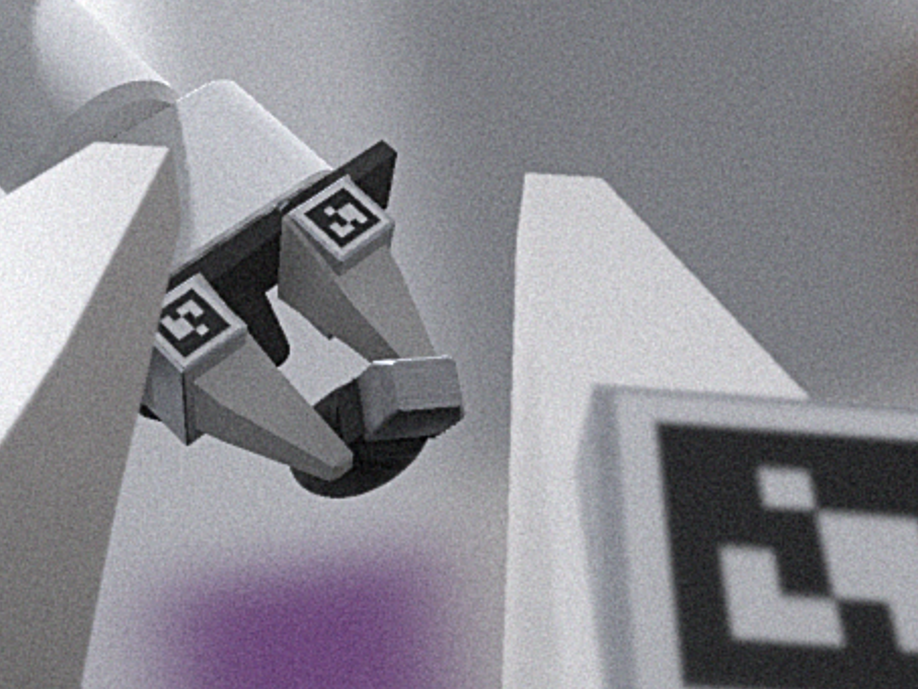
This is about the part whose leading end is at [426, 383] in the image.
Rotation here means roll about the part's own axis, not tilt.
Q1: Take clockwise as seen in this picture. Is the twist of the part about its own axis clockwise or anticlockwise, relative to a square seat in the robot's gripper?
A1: clockwise
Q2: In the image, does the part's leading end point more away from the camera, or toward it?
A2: toward
